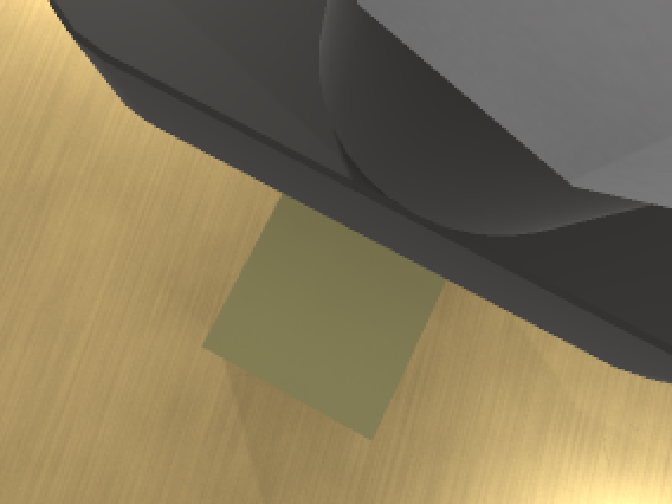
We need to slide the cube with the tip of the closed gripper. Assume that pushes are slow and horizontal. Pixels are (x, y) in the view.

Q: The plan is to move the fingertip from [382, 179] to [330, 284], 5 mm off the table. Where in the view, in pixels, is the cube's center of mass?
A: [323, 304]

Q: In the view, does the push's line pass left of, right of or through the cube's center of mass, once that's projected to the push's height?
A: Through it

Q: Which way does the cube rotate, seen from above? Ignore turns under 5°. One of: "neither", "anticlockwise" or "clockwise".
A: neither
